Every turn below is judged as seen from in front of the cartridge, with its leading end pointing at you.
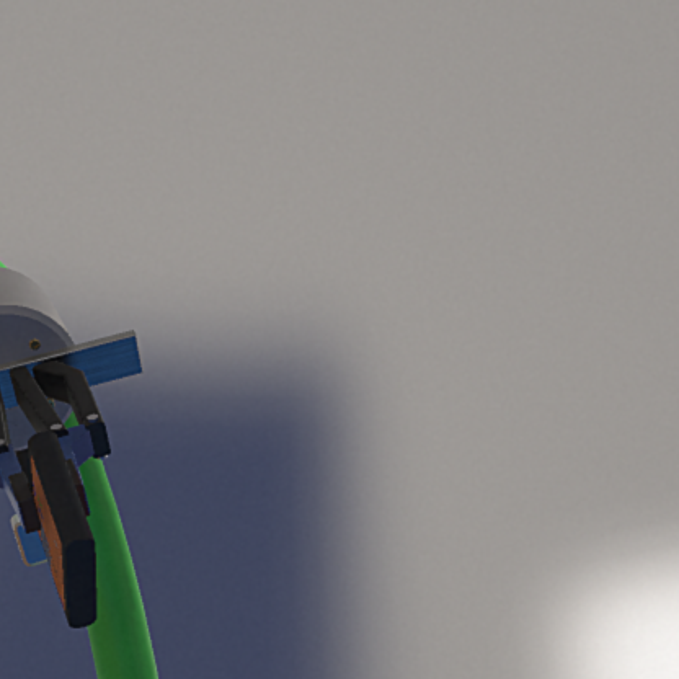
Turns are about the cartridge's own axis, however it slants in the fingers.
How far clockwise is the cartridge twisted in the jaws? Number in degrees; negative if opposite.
6
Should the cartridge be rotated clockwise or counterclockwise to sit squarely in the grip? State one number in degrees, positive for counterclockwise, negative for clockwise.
6
